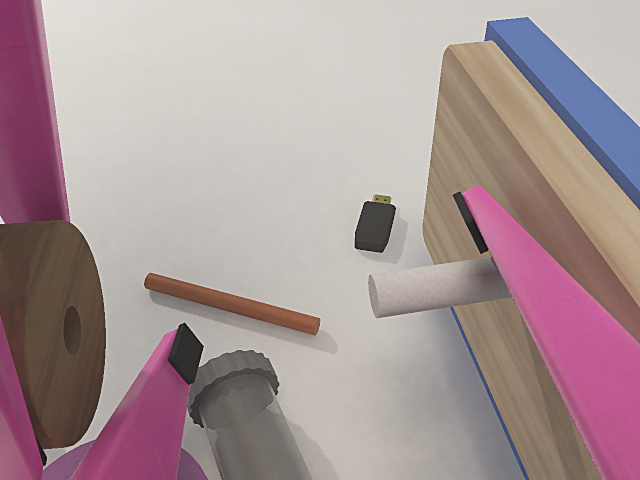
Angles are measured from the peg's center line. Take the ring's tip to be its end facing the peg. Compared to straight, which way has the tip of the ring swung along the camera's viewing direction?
Toward the camera

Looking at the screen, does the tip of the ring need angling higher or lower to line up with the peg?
Higher

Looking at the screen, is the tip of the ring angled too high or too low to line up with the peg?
Too low

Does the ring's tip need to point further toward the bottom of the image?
No

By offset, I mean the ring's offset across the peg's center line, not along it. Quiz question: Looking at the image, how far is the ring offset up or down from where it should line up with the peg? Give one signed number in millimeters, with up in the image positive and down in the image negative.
+2 mm

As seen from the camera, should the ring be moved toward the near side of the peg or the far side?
far

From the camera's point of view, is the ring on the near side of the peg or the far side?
The near side.

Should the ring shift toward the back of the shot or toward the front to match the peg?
Toward the back
